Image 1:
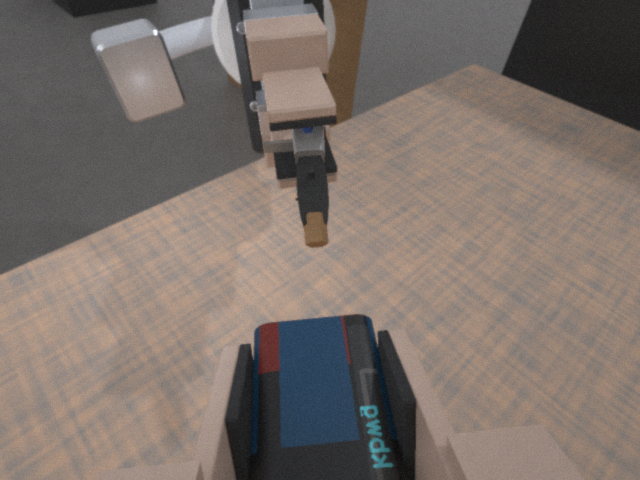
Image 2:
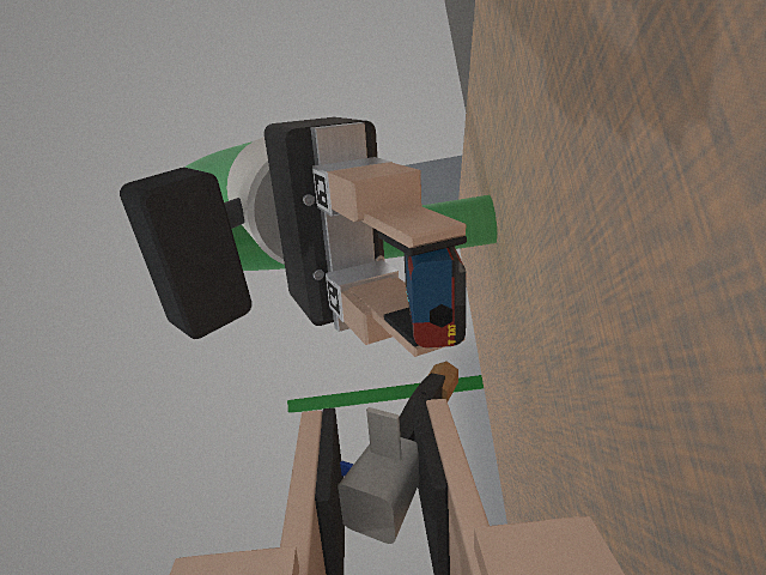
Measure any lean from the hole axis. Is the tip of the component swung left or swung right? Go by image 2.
It's swung right.

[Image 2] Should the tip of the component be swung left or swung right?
It should be swung left.

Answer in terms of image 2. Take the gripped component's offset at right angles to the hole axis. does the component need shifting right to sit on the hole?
yes

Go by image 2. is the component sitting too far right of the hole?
no

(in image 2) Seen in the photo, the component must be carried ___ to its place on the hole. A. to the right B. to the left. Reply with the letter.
A
